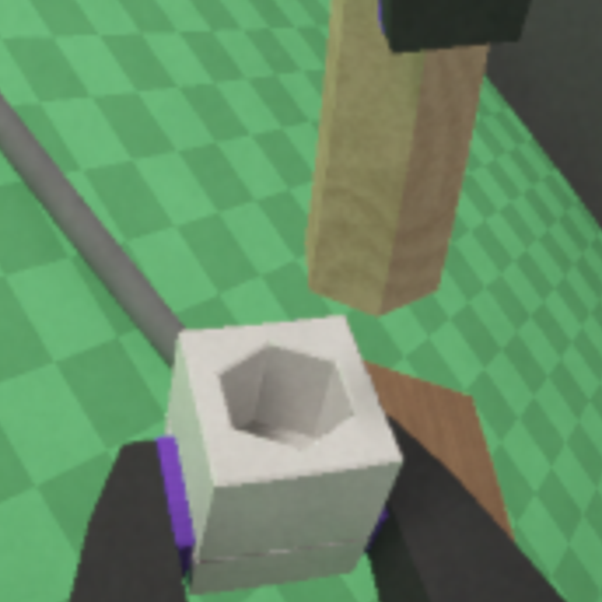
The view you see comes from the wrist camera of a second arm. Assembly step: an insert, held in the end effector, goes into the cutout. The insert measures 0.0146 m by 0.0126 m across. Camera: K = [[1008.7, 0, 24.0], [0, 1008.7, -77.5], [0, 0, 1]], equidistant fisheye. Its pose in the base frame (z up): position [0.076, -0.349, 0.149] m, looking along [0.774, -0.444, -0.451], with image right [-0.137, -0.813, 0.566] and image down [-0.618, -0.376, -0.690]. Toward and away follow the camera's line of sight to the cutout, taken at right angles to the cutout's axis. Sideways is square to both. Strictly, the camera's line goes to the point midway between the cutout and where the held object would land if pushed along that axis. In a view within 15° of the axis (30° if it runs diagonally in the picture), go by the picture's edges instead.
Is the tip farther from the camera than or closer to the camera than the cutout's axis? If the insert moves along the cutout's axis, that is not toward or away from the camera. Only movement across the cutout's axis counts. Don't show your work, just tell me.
Farther

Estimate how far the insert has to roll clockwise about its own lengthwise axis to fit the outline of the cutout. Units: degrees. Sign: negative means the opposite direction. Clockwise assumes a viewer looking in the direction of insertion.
-12.6

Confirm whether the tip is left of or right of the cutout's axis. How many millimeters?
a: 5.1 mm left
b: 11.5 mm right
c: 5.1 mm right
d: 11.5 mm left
c

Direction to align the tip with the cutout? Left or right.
Left

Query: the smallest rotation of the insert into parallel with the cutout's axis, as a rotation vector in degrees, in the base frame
[2, -2, 0]

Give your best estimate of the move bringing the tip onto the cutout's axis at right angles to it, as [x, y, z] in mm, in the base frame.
[0.1, 5.0, -3.3]

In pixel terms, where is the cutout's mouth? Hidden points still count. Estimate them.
[286, 392]

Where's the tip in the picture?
[370, 266]

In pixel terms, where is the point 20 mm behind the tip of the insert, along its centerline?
[399, 93]

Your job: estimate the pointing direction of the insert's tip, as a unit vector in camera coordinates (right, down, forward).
[0.05, 0.93, 0.37]

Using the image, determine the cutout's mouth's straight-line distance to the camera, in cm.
11.2 cm

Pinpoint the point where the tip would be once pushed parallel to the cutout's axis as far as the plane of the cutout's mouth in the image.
[338, 382]

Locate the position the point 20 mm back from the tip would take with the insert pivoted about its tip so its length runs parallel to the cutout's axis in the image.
[410, 95]
